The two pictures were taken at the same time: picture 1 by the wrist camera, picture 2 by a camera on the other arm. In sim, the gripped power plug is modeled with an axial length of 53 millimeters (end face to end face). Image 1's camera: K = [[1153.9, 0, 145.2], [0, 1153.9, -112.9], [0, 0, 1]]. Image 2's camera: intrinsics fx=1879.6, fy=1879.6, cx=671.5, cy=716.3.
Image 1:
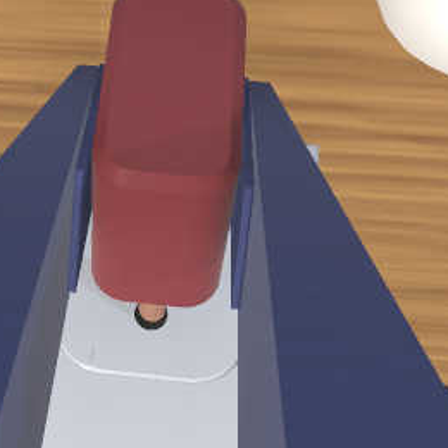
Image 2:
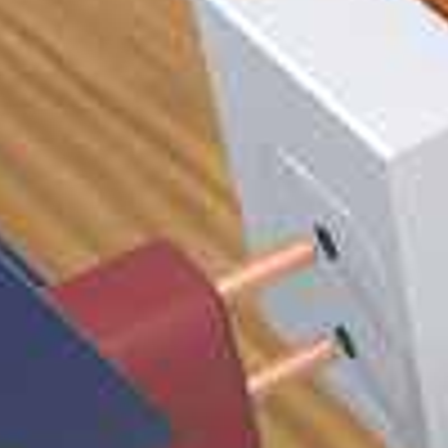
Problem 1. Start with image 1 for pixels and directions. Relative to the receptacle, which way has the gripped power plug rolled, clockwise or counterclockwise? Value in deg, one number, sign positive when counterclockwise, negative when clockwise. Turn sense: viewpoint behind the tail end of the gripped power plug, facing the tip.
0.0
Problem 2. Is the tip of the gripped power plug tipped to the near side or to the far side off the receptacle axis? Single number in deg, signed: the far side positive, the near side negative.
0.0
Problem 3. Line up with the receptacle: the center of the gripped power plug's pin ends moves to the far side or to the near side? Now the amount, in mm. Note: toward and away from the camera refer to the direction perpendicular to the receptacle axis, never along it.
Far side, 0.4 mm
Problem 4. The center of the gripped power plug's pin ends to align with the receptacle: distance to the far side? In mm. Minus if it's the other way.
0.4
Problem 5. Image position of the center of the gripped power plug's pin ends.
(156, 256)
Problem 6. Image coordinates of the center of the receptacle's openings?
(155, 260)
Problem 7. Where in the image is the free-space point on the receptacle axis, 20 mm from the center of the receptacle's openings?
(161, 201)
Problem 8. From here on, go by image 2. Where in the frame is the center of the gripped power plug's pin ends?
(321, 297)
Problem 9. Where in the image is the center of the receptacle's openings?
(336, 293)
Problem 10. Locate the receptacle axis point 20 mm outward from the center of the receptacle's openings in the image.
(217, 353)
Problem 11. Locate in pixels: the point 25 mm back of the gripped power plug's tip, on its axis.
(171, 373)
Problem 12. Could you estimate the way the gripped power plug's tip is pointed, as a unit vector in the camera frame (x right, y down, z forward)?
[0.78, -0.51, 0.36]
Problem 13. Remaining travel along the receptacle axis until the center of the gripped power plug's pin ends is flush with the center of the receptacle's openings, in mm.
2.3 mm
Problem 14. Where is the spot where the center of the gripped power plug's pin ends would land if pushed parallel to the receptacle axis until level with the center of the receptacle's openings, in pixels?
(335, 291)
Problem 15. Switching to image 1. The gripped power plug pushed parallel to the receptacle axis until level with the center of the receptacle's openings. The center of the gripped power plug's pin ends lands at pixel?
(156, 263)
